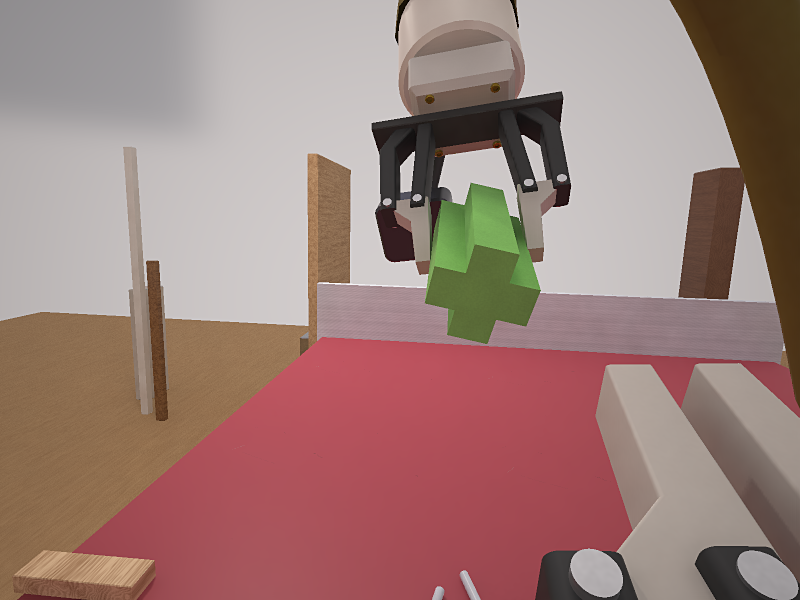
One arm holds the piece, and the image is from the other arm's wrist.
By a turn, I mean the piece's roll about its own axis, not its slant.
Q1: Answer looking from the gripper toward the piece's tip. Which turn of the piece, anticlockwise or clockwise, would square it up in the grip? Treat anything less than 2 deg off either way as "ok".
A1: clockwise
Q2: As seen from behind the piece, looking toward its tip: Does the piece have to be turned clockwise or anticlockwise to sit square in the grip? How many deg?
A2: 21 deg clockwise
